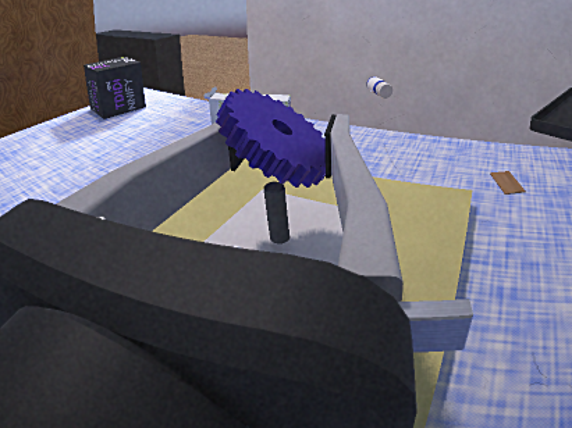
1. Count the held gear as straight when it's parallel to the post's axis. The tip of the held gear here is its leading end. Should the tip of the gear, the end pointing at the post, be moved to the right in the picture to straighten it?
Yes
